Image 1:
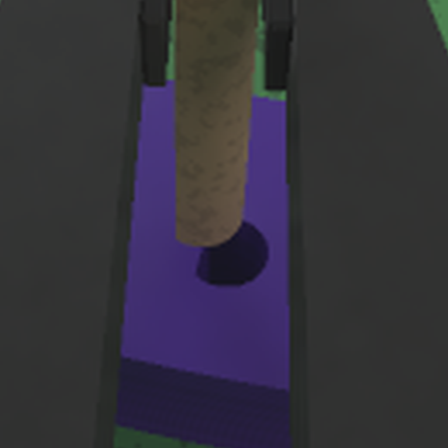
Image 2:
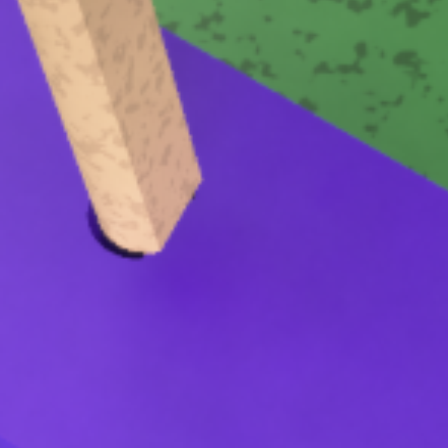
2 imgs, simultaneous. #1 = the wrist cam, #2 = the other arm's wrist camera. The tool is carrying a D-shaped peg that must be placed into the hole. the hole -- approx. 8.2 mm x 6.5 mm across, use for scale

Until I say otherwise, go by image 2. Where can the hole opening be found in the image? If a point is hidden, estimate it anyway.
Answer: (143,210)

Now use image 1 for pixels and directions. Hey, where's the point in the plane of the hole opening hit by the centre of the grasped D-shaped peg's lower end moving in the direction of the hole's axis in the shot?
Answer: (200,236)

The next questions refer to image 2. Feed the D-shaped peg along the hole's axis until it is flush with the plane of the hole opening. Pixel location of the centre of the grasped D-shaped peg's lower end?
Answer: (164,240)

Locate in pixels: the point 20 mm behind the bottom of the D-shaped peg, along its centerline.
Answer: (96,31)

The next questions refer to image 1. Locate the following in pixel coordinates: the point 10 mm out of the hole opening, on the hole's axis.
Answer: (229,198)

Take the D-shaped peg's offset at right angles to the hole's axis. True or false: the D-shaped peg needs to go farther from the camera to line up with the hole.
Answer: False

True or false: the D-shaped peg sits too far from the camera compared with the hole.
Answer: True

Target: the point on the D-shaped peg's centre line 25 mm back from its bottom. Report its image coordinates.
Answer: (205,47)

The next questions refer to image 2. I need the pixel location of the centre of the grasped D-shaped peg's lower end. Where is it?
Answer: (152,204)

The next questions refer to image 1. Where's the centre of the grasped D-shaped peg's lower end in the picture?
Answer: (201,211)

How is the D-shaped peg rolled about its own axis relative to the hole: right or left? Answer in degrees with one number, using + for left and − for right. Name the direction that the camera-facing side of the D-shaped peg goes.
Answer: -11

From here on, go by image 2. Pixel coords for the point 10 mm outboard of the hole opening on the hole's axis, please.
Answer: (117,132)

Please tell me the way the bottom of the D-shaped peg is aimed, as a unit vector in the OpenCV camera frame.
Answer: [0.01, 0.42, 0.91]

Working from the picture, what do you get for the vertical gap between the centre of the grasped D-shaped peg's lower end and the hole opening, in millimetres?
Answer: 4.8 mm

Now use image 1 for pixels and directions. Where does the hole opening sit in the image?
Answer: (226,251)

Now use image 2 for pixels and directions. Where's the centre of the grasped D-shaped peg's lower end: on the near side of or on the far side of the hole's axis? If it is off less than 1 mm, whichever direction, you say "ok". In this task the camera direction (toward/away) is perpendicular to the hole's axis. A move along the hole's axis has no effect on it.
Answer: Near side

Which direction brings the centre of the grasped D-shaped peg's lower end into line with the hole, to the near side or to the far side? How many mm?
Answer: Far side, 3.0 mm
